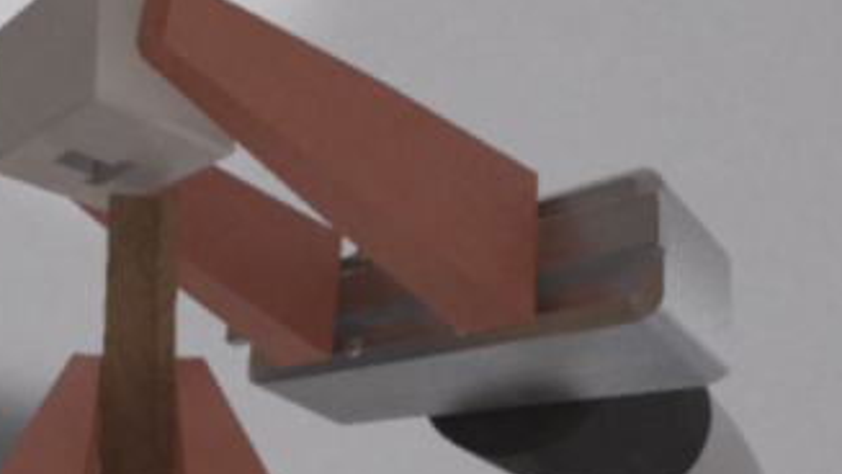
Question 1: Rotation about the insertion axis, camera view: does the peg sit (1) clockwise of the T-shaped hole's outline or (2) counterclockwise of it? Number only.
2
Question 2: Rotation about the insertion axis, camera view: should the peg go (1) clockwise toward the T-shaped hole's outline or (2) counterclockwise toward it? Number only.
1
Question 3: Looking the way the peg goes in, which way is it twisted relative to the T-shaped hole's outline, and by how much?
Counterclockwise, 37.4°
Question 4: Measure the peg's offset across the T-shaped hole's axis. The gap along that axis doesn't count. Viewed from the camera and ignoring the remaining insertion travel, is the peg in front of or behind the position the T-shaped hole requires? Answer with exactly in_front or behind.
behind
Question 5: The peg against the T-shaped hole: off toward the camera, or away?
away
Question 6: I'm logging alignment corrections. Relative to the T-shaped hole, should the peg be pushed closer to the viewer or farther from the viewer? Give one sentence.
It should be pushed closer to the viewer.
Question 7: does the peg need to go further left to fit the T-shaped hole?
yes
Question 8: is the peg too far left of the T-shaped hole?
no
